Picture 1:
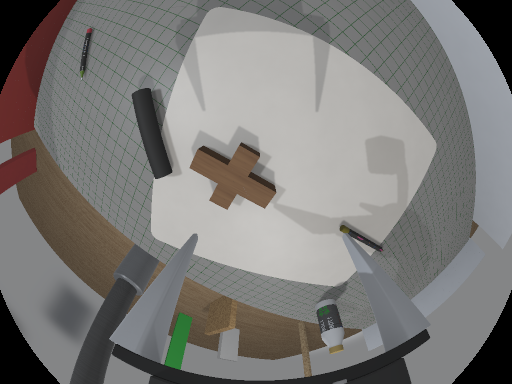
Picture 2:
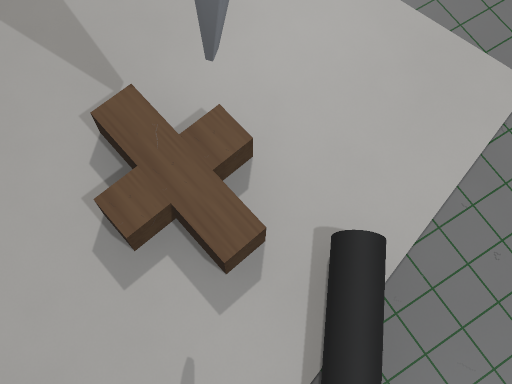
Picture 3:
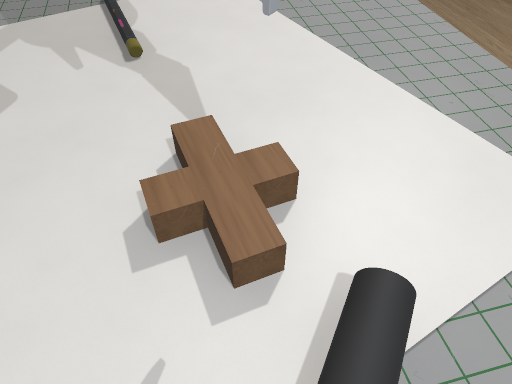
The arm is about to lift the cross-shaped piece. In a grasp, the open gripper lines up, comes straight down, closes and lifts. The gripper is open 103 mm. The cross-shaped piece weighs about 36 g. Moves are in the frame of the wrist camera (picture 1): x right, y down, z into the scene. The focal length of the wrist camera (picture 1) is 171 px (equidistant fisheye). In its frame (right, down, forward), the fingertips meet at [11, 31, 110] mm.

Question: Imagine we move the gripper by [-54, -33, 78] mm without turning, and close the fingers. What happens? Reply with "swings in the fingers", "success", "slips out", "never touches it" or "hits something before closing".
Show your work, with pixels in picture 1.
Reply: Open fingertips: [177, 189] and [264, 190]
Their height above the table: 8 mm
Way in: a finger hits the cross-shaped piece at [264, 196].
Answer: hits something before closing

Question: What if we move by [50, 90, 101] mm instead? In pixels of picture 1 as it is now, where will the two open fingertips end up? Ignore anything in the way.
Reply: [263, 279] and [333, 275]

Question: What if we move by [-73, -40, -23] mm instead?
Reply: [100, 179] and [235, 175]

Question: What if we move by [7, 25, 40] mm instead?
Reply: [219, 250] and [327, 249]

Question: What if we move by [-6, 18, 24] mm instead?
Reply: [201, 249] and [321, 249]
